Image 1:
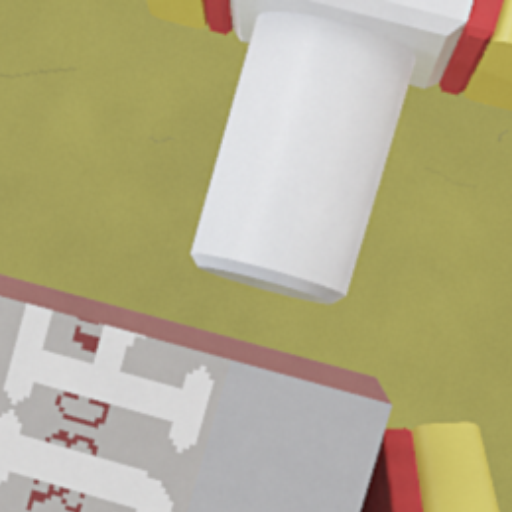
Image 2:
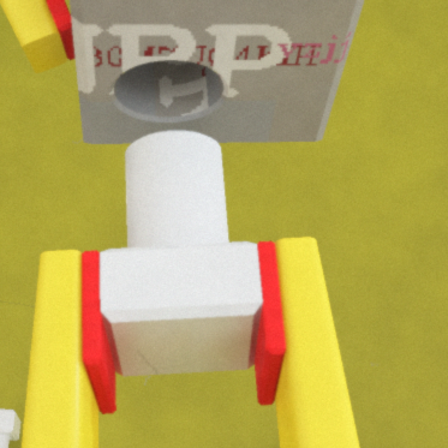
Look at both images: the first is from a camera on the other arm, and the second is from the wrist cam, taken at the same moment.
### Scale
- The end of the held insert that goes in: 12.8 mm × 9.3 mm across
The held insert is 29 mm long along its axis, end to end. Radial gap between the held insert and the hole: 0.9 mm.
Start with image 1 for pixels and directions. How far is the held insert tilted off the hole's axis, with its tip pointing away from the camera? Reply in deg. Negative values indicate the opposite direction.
0.0
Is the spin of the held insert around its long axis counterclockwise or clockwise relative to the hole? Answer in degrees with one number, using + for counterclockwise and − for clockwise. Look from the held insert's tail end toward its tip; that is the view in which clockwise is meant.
3.9
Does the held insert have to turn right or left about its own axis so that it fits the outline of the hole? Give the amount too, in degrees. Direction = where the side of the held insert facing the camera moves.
left, 3.9°
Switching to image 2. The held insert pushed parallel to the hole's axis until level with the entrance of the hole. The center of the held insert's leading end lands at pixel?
(170, 112)
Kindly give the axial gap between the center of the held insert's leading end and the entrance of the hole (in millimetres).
5.9 mm
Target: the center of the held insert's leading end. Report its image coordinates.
(172, 148)
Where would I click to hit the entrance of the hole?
(169, 92)
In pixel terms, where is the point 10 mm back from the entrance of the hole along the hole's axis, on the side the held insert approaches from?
(172, 155)
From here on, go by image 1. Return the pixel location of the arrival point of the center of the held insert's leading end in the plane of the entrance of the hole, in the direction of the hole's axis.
(244, 357)
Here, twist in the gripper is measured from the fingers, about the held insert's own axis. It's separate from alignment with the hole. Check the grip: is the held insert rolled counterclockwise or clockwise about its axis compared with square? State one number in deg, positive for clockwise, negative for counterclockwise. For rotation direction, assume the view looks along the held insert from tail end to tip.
0.0
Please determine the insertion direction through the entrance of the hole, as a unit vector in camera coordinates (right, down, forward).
[-0.27, 0.95, 0.12]
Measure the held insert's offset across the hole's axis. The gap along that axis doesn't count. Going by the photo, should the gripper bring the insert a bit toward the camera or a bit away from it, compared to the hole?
A bit toward the camera, 4.0 mm.
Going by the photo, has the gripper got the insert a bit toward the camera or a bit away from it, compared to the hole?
A bit away from the camera, 4.0 mm.
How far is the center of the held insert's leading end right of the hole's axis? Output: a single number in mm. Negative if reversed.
0.1
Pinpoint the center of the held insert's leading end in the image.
(264, 285)
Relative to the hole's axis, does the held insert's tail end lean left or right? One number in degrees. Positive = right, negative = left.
0.0
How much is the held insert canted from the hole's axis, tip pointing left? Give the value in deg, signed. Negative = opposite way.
0.0
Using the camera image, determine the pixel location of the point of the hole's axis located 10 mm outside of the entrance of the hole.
(280, 228)
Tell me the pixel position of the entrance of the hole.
(243, 355)
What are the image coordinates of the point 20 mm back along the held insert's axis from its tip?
(337, 34)
